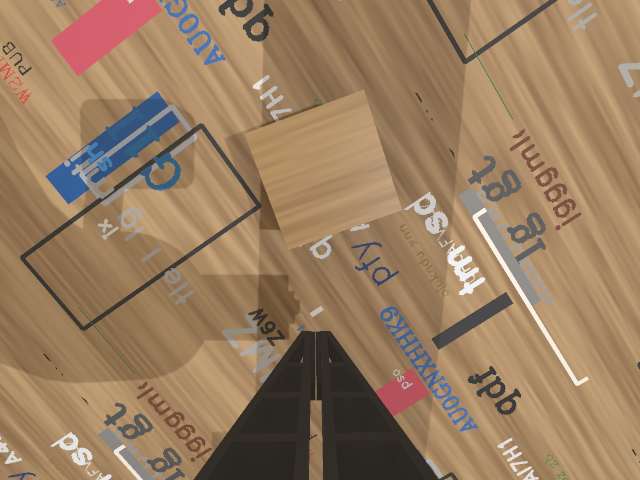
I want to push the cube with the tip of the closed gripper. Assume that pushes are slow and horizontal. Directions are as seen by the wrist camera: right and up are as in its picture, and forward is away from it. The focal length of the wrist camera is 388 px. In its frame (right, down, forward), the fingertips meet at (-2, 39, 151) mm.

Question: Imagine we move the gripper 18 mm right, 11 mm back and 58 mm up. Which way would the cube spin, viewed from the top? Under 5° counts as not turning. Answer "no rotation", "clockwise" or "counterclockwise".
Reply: counterclockwise

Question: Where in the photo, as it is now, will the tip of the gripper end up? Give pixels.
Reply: (364, 184)

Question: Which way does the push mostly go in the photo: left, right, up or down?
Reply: up

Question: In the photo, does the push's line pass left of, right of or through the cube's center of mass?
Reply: Right of it
